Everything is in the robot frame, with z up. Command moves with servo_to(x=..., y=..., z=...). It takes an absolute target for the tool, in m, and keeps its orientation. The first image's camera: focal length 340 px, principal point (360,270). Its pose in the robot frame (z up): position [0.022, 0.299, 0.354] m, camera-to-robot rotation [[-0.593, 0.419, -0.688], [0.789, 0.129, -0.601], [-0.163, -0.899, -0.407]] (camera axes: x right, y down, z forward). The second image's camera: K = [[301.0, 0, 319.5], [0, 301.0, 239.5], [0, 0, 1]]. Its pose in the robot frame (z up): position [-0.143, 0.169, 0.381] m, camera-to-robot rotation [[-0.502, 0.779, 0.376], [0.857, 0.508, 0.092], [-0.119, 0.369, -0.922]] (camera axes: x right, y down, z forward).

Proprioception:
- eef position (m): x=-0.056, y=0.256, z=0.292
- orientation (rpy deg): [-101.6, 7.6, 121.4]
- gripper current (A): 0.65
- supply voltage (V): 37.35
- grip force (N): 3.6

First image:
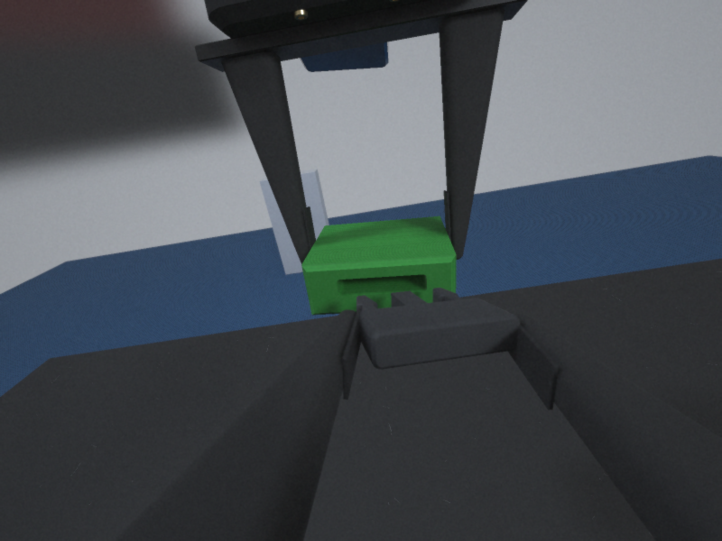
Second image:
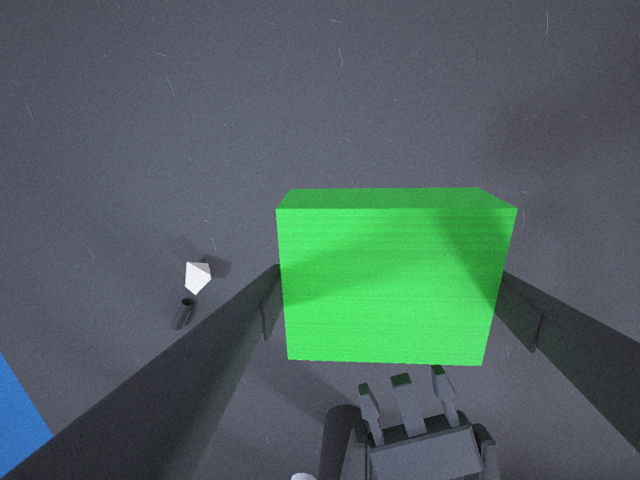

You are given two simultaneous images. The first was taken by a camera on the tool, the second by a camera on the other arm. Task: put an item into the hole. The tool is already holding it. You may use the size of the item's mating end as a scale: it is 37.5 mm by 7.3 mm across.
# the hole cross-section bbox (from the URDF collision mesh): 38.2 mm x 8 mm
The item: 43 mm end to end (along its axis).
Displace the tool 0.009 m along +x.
servo_to(x=-0.047, y=0.256, z=0.292)

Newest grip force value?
3.6 N

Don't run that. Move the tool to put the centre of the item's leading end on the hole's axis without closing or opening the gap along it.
servo_to(x=-0.052, y=0.249, z=0.291)
